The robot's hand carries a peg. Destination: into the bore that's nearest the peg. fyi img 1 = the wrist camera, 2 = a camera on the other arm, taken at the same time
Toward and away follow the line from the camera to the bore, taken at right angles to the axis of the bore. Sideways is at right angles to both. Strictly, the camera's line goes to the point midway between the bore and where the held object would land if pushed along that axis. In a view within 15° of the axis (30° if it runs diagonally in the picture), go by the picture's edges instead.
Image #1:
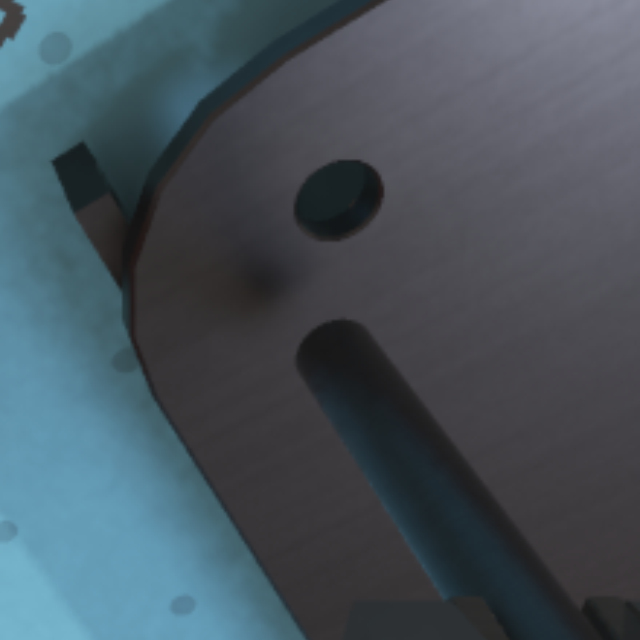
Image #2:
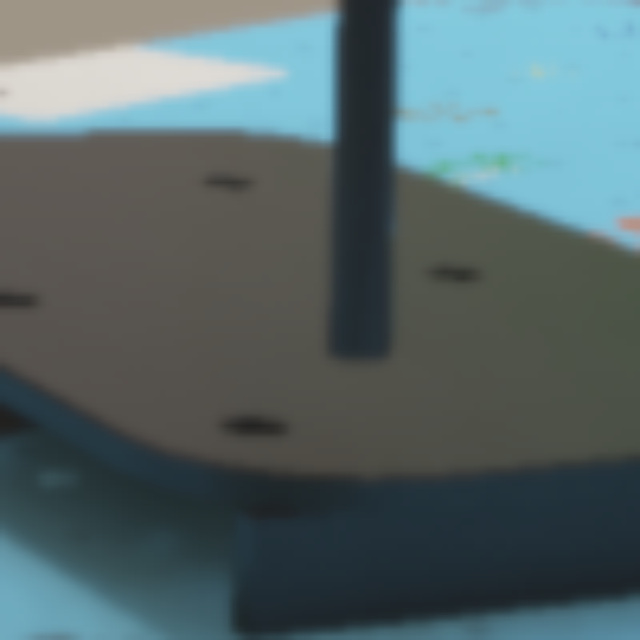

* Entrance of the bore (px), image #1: [338, 201]
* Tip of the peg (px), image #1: [334, 353]
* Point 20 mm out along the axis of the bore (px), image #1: [439, 332]
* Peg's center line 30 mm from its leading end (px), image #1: [504, 596]
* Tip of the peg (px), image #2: [359, 354]
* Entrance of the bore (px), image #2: [254, 426]
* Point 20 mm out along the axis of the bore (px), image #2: [267, 196]
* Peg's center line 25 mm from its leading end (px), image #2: [366, 61]
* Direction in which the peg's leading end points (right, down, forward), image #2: [-0.03, 0.97, 0.25]
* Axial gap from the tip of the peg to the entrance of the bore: 7 mm
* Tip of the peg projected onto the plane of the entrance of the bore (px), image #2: [354, 436]
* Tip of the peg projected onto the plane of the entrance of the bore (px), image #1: [305, 308]
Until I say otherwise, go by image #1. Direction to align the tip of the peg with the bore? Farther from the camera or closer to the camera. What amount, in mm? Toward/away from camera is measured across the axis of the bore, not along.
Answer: Closer, 6 mm
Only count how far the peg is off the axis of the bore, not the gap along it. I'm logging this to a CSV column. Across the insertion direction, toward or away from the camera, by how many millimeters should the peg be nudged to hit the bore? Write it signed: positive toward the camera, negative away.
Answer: 6
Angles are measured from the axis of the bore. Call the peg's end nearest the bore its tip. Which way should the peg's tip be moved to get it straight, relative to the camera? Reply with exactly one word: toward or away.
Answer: toward
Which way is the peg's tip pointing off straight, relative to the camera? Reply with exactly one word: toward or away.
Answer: away
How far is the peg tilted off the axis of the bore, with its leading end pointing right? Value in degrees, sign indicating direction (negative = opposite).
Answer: -1
